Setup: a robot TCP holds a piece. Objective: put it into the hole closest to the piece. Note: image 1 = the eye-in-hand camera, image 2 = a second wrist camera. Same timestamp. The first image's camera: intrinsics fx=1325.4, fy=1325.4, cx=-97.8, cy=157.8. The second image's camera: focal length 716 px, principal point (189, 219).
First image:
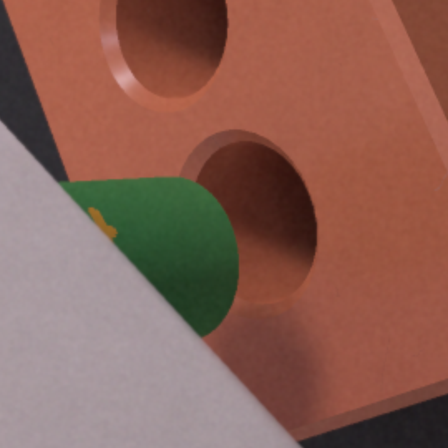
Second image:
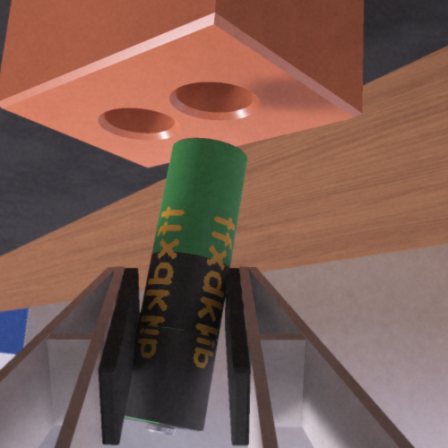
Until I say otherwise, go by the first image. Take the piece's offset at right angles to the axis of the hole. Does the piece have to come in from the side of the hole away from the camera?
No
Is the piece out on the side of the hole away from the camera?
No
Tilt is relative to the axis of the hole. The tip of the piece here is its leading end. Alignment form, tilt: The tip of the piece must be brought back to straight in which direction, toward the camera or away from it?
The tip must be brought back 3° toward the camera.
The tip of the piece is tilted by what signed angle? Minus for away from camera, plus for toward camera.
-3°
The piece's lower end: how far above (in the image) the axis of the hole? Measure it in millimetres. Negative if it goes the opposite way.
-1.8
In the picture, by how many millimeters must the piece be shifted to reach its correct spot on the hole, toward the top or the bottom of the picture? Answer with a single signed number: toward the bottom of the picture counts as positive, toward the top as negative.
-1.8 mm
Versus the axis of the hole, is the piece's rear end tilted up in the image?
Yes
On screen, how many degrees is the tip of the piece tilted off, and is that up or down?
5°, down
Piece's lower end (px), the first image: (178, 258)
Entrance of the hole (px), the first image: (242, 224)
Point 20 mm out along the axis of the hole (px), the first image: (77, 258)
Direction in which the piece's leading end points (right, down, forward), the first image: [0.82, -0.03, 0.57]
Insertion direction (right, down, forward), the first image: [0.84, -0.12, 0.53]
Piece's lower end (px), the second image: (210, 151)
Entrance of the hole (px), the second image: (214, 102)
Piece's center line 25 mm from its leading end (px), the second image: (187, 281)
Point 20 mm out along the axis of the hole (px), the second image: (207, 199)
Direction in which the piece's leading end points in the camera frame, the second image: [0.17, -0.95, 0.26]
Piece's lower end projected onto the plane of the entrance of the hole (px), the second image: (214, 94)
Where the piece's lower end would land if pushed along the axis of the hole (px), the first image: (271, 238)
